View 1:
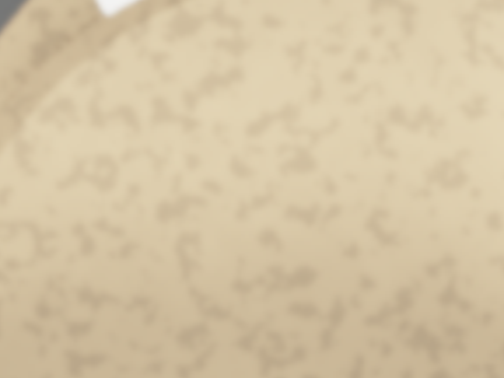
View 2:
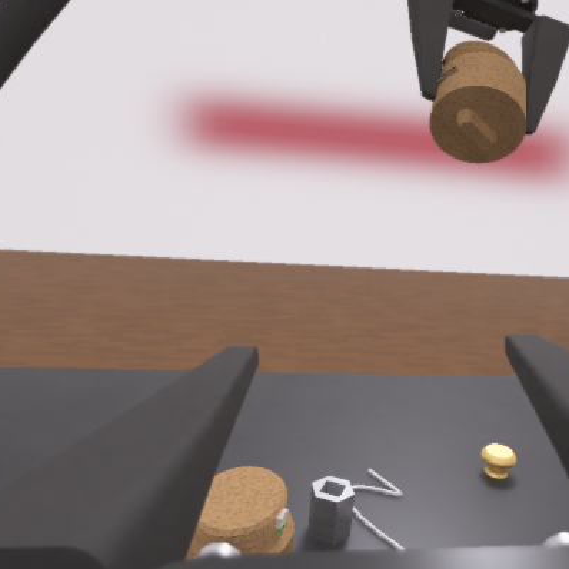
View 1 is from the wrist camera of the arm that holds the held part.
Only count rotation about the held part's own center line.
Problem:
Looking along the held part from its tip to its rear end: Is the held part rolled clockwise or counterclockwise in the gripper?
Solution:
Clockwise
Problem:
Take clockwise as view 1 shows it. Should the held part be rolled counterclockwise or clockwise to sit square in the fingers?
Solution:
Clockwise
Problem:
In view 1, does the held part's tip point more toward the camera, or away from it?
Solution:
Away
